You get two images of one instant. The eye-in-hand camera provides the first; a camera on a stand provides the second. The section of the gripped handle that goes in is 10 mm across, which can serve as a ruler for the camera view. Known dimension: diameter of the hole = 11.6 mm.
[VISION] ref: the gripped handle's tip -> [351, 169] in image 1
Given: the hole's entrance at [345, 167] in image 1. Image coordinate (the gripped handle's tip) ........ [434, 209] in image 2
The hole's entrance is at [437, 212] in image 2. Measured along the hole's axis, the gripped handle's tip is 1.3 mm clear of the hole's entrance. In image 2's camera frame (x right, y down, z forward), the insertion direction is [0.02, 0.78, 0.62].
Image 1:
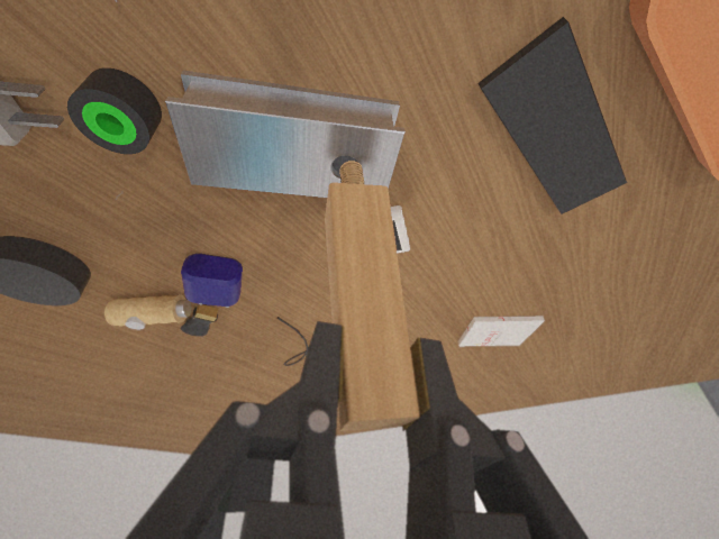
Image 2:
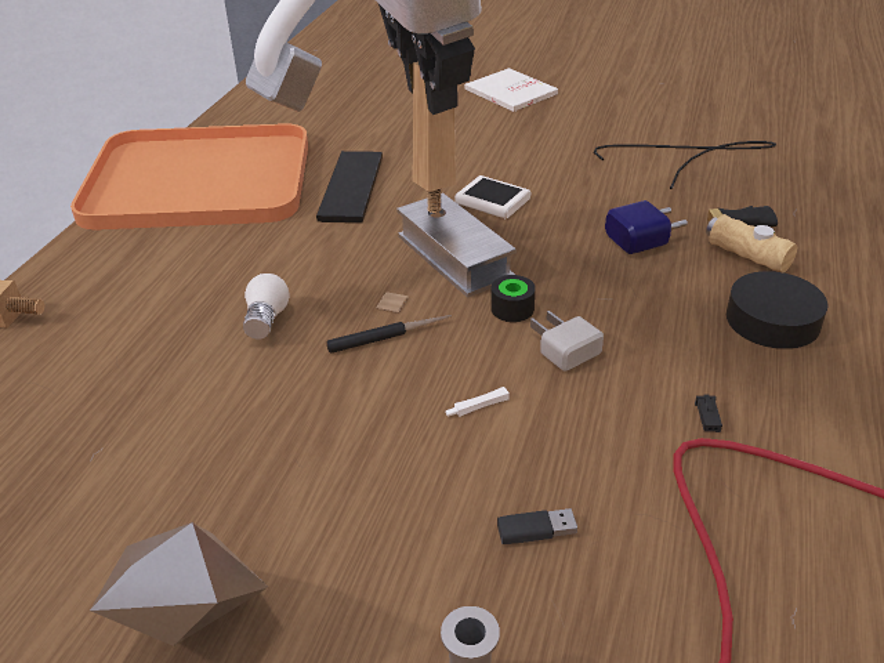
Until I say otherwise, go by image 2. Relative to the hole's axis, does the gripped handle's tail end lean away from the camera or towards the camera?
Away

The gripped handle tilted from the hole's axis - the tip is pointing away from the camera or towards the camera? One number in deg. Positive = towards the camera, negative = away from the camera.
5

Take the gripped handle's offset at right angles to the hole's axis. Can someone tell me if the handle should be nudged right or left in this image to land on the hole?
It should be nudged right.

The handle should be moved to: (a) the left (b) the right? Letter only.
b

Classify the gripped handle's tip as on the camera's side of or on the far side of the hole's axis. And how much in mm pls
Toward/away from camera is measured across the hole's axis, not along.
Far side, 1.8 mm

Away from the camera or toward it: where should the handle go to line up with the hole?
Toward it
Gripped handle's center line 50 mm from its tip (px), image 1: [361, 267]
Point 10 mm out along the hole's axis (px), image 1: [345, 183]
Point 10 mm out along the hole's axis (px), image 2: [436, 200]
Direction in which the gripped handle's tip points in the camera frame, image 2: [0.00, 0.83, 0.55]
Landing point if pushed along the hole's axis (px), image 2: [434, 211]
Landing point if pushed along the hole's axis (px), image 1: [351, 167]

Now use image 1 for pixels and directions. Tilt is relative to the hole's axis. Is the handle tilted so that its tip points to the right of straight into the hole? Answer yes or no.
no

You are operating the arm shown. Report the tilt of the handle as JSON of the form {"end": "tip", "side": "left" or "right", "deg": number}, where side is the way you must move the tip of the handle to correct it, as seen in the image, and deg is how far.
{"end": "tip", "side": "right", "deg": 3}
